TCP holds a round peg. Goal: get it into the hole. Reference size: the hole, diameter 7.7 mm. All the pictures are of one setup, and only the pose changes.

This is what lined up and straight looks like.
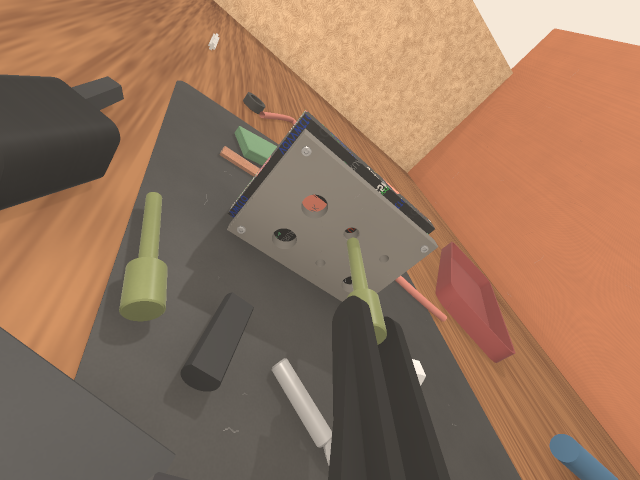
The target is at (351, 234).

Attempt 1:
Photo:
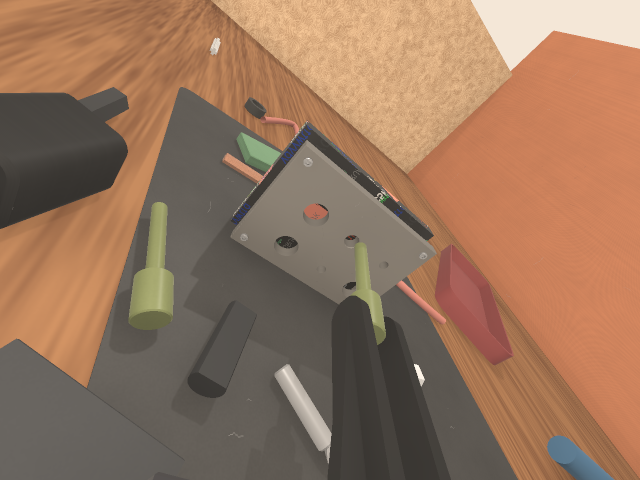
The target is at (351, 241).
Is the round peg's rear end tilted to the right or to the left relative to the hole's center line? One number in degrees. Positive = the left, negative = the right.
4
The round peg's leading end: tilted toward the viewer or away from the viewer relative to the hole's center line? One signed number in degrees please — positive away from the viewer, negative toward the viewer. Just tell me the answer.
4
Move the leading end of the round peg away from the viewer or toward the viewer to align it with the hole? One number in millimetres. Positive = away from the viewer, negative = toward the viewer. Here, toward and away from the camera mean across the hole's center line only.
1.6
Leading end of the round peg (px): (360, 247)
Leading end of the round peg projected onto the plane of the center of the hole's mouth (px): (358, 237)
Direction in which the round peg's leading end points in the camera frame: [0.07, -0.51, 0.85]

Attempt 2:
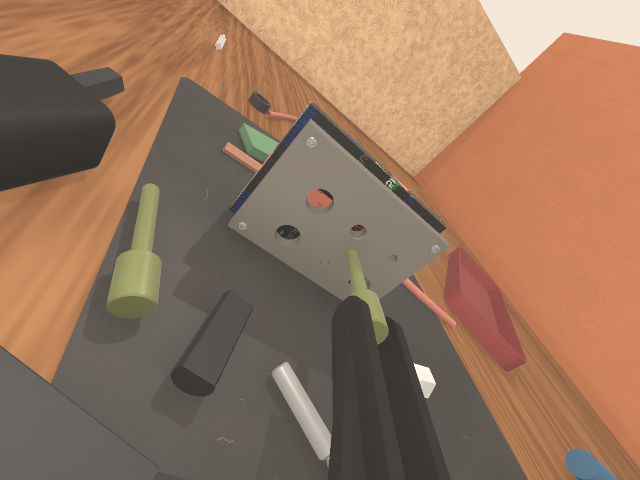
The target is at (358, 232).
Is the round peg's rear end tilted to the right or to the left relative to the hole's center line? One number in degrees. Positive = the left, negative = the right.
-3
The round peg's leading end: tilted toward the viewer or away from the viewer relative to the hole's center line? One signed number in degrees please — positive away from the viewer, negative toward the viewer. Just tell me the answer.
7
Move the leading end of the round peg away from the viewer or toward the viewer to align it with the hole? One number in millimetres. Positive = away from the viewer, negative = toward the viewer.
-11.5
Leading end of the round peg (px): (351, 254)
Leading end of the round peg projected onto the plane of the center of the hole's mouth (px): (350, 252)
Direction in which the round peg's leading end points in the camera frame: [-0.02, -0.43, 0.90]

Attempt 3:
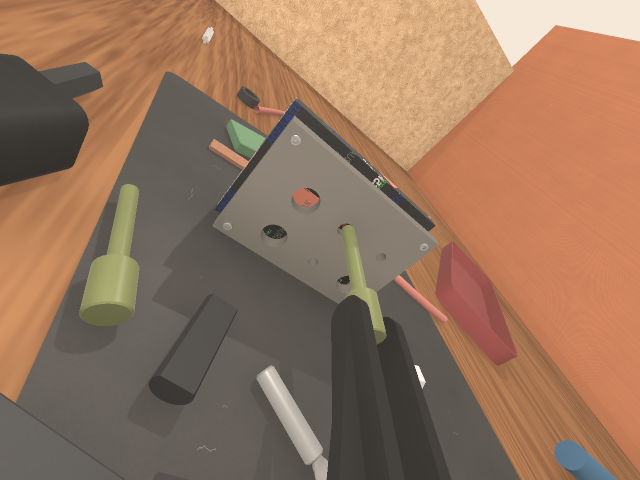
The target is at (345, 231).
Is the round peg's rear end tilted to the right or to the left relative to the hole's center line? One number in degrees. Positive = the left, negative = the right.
-1
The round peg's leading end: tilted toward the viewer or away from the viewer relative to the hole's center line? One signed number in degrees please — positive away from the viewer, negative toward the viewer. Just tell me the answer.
-10
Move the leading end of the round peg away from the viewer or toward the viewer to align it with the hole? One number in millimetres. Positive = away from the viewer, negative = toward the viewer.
0.9
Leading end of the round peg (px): (347, 229)
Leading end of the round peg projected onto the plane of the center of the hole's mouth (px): (347, 229)
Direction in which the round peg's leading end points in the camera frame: [-0.06, -0.69, 0.72]

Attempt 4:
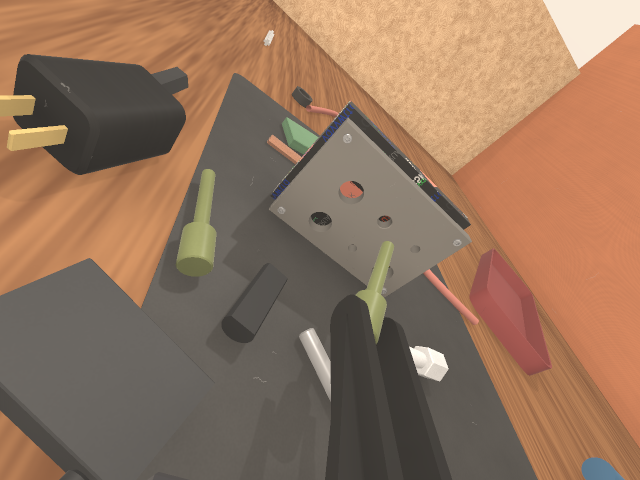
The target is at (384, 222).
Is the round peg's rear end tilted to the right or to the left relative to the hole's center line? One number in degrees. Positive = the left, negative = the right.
12
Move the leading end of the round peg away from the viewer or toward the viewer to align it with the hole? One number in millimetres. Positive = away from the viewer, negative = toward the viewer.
-2.5
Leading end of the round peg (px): (387, 246)
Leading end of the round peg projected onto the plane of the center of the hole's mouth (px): (386, 226)
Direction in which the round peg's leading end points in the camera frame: [0.35, -0.54, 0.77]

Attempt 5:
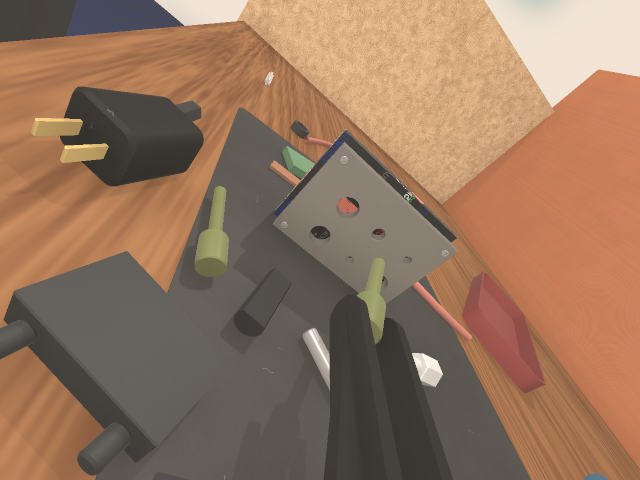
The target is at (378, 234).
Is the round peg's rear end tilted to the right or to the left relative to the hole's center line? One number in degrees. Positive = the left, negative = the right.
7
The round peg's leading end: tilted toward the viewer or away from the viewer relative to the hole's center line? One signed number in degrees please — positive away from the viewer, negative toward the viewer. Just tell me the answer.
9
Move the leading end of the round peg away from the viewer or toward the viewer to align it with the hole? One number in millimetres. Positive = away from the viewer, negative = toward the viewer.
-1.2
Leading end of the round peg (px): (378, 263)
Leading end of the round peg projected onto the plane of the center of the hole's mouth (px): (376, 237)
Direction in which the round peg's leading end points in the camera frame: [0.27, -0.35, 0.90]

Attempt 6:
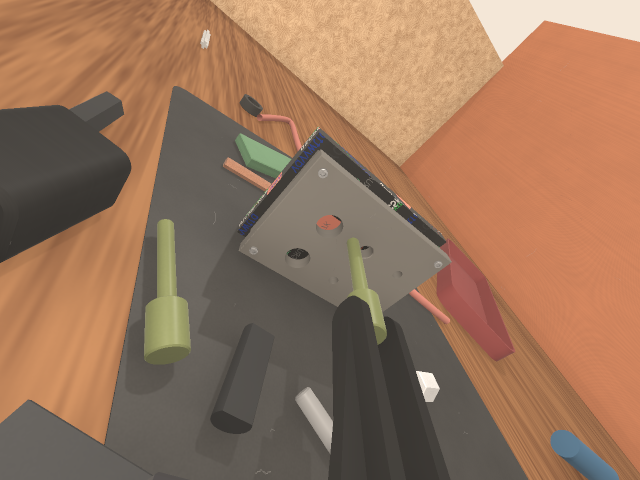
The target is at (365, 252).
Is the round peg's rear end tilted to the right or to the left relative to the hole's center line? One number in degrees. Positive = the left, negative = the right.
2
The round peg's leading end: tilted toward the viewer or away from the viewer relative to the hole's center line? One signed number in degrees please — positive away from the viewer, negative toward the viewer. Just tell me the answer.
2
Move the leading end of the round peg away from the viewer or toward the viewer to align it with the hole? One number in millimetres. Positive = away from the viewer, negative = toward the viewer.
8.2
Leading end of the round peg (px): (352, 242)
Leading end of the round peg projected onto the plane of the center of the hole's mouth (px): (352, 242)
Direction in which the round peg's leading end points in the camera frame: [0.00, -0.56, 0.83]

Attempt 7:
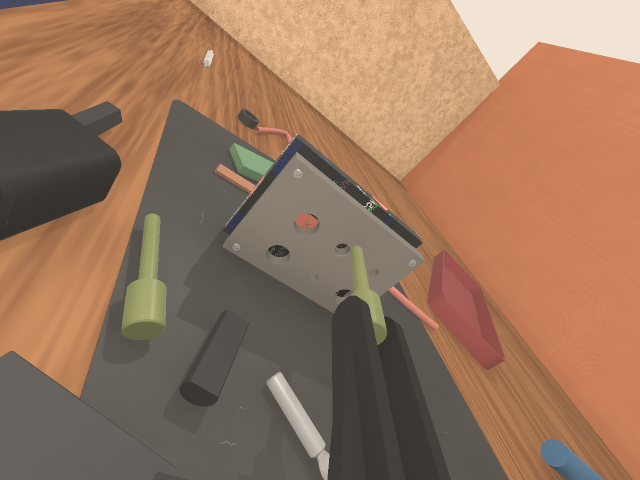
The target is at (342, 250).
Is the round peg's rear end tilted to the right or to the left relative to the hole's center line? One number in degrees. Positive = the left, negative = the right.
2
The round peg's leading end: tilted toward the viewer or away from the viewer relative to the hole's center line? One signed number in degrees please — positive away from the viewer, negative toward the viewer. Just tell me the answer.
5
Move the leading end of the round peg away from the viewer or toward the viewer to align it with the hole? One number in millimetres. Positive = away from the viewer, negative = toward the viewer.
4.5
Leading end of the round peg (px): (356, 250)
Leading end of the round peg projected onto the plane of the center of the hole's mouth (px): (353, 240)
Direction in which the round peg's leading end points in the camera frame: [0.03, -0.48, 0.88]
